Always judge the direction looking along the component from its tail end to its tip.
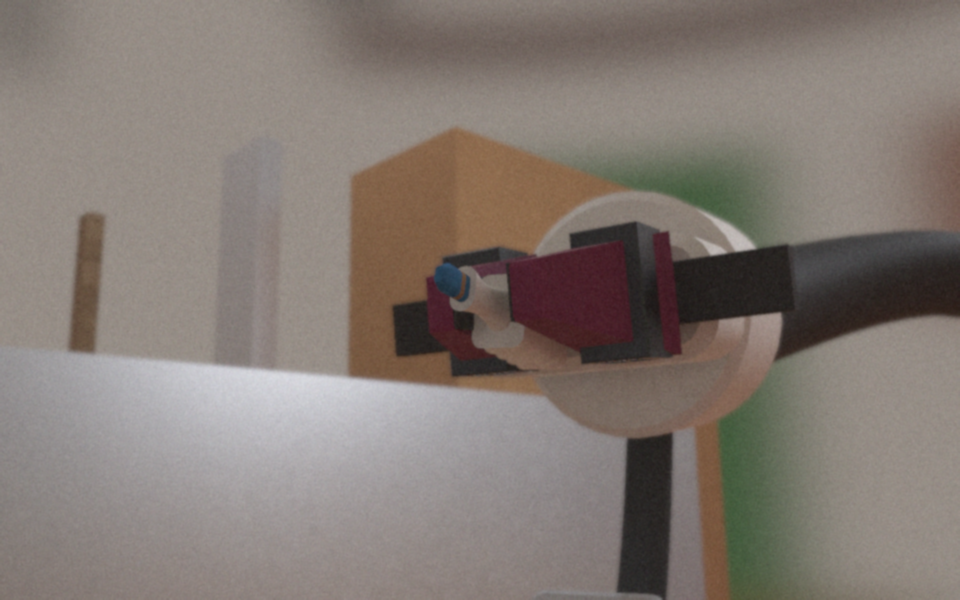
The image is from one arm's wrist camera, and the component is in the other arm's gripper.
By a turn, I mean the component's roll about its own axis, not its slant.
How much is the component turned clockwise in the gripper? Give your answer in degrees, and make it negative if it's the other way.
-4.5
